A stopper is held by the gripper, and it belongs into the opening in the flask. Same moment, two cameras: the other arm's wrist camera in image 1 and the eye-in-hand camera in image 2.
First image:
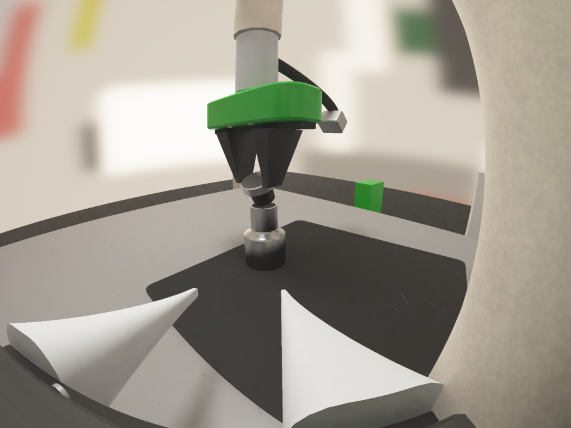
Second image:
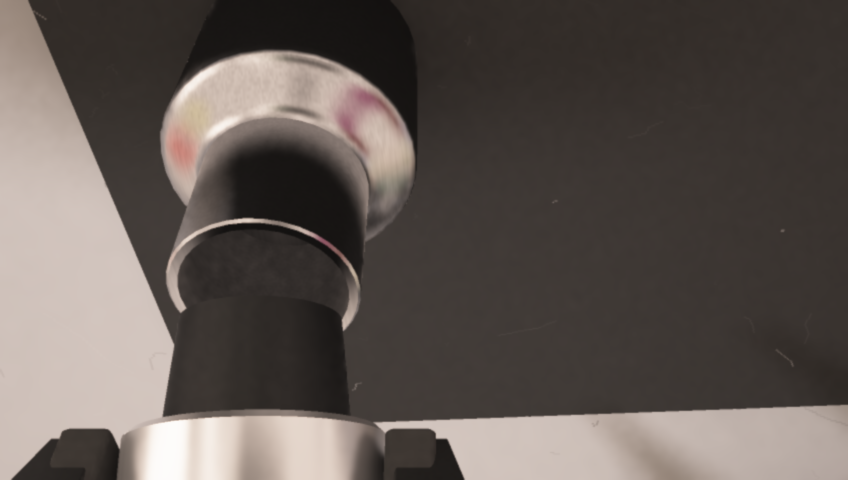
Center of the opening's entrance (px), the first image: (263, 205)
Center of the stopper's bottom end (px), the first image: (264, 199)
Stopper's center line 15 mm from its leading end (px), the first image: (260, 188)
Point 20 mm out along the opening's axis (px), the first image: (263, 187)
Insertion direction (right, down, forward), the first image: [0.00, 0.95, 0.31]
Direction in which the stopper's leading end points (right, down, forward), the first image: [0.25, 0.76, 0.60]
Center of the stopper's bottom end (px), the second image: (262, 321)
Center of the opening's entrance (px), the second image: (264, 293)
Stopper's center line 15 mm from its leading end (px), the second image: (258, 420)
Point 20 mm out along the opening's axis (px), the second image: (243, 395)
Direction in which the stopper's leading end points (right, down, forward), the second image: [-0.04, -0.92, 0.39]
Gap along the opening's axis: 6.7 mm
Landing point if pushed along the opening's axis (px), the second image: (268, 289)
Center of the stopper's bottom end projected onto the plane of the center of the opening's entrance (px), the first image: (264, 205)
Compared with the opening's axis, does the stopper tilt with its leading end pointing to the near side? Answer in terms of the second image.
Yes
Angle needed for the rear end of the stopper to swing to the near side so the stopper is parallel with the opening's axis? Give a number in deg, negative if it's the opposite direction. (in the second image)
23
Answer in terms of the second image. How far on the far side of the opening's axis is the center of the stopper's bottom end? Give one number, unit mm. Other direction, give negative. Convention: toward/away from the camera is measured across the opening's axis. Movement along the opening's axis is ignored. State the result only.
-0.9
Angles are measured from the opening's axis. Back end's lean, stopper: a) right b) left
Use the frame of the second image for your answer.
a
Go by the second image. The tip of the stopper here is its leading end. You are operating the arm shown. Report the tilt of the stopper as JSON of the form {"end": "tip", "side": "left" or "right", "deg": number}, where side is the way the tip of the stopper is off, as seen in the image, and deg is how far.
{"end": "tip", "side": "left", "deg": 9}
